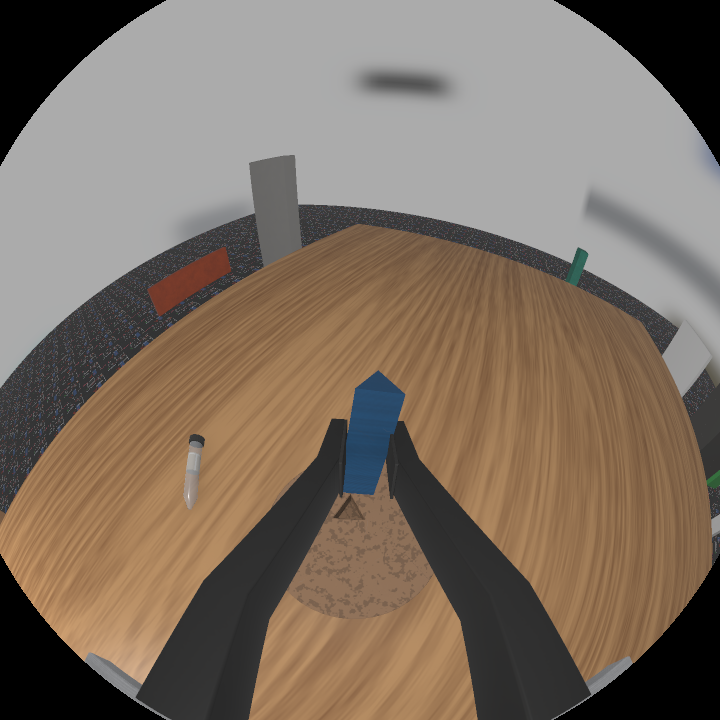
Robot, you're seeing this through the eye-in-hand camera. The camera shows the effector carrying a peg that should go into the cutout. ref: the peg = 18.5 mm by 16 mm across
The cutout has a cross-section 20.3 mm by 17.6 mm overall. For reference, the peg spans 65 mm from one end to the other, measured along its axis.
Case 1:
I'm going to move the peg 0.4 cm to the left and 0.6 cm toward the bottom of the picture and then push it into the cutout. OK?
Not yet. Swing the peg's top 8° to the left and 17° toward the bottom of the picture, pivoting on its bottom. Then make that move, and push it straight in.

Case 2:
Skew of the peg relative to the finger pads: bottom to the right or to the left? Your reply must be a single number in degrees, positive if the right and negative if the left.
-7
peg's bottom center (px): (356, 485)
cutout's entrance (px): (349, 510)
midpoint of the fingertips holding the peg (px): (366, 436)
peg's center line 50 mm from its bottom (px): (372, 414)
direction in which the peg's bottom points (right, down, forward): [-0.15, 0.89, 0.44]
